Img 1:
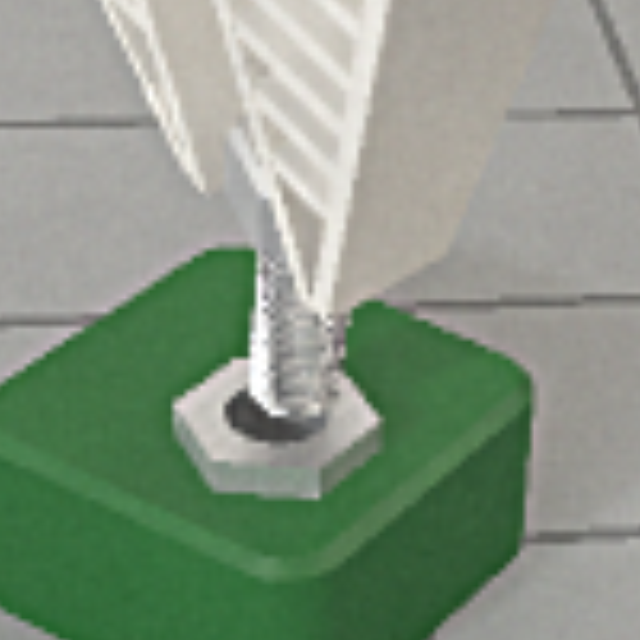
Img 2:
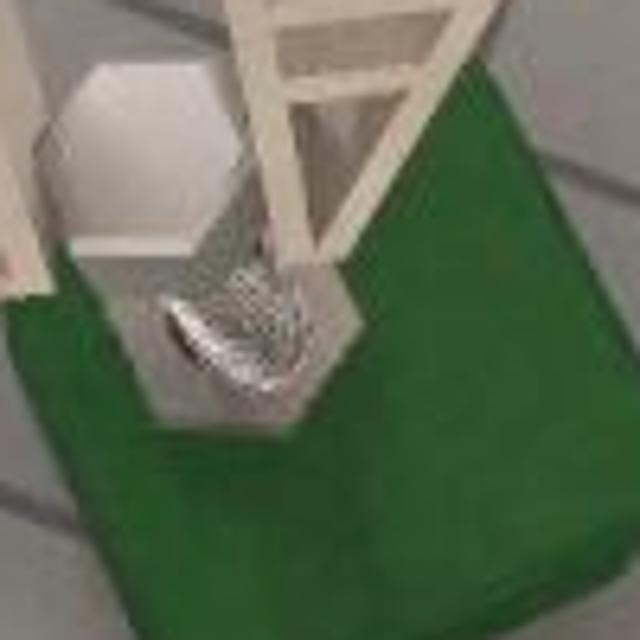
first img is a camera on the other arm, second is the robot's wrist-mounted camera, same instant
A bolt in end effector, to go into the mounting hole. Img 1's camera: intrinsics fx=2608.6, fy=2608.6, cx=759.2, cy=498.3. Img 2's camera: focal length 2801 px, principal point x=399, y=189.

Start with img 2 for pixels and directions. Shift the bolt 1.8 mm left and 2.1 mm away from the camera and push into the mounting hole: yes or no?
No. Tilt the bolt's top 16 degrees right and 3 degrees towards the camera, pivoting on its lower end. Then make that move, and slide it straight in.
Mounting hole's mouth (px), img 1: x=277, y=412
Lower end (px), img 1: x=293, y=385
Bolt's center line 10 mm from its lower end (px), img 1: x=301, y=310
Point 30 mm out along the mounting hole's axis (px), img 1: x=279, y=106
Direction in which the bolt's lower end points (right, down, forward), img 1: [-0.21, 0.59, 0.78]
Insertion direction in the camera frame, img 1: [-0.12, 0.79, 0.60]
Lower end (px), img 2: x=257, y=339
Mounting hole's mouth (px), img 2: x=234, y=311
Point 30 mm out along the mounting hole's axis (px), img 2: x=252, y=153
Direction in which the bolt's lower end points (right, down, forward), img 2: [0.18, 0.41, 0.90]
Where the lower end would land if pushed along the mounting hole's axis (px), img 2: x=256, y=344
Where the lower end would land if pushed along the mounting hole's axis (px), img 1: x=293, y=396
